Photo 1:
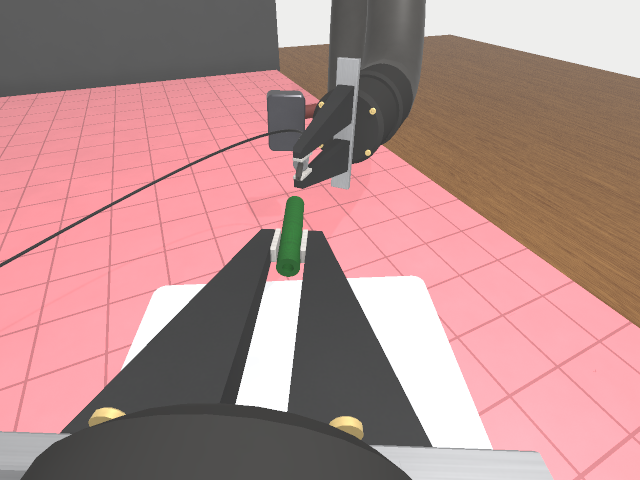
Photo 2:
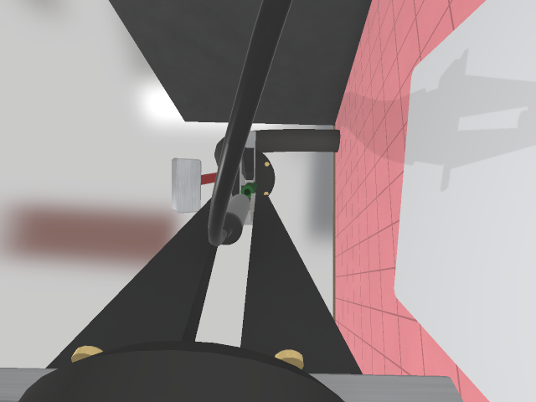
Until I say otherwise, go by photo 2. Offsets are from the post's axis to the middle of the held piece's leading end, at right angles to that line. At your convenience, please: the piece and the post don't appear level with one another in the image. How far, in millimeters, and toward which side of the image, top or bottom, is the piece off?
Toward the bottom, 1.1 mm
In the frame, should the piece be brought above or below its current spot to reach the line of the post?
Above
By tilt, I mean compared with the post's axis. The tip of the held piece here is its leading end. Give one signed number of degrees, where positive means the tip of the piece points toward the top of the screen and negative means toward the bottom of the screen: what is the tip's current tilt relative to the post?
1.7
